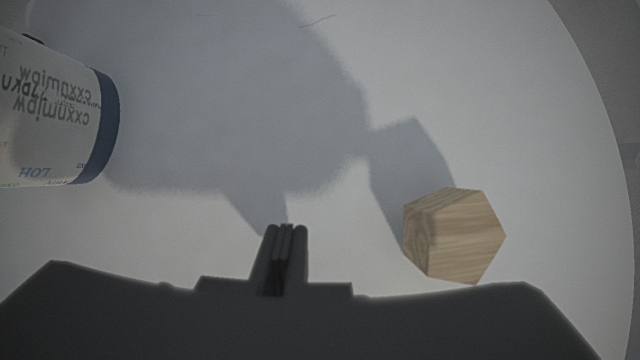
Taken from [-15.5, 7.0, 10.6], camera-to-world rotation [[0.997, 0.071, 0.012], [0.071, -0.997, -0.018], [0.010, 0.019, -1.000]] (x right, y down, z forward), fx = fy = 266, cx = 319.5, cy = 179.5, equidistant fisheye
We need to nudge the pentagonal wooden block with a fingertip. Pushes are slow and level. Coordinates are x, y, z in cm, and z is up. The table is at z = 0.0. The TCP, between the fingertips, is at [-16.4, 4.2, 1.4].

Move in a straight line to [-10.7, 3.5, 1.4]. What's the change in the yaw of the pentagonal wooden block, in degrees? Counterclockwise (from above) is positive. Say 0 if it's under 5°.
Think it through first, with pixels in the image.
The push goes from [288, 250] to [436, 272].
In the image, it goes mostly right.
The center of mass is at [449, 233].
The push's line passes below the center of mass.
Pushing right, below the center of mass, turns it counterclockwise.
Answer: 32
